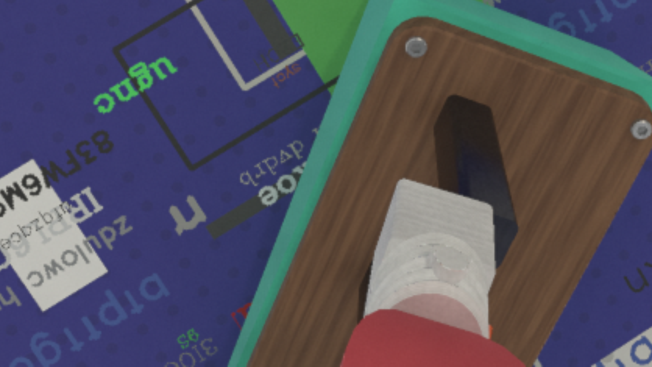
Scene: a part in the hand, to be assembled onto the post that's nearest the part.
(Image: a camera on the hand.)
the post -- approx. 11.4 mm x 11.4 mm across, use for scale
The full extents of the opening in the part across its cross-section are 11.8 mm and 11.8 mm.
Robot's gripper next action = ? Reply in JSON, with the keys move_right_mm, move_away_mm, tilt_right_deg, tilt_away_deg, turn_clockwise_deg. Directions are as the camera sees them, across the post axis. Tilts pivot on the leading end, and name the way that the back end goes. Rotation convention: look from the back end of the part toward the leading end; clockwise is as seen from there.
{"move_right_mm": 8.7, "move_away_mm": 5.2, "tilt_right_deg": 5, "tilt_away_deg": 3, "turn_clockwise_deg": 6}
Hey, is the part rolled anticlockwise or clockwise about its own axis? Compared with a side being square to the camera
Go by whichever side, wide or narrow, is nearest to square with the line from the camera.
clockwise
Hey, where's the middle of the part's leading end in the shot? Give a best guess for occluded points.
[432, 231]
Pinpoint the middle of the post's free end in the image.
[481, 238]
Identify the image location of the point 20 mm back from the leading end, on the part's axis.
[427, 308]
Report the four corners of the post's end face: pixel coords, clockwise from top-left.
[465, 204], [521, 223], [496, 272], [441, 253]
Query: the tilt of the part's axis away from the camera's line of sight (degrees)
34.8
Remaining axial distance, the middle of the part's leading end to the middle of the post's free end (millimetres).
3 mm
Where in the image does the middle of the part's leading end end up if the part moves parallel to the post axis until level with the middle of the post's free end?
[431, 220]
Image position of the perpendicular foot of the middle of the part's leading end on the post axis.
[483, 250]
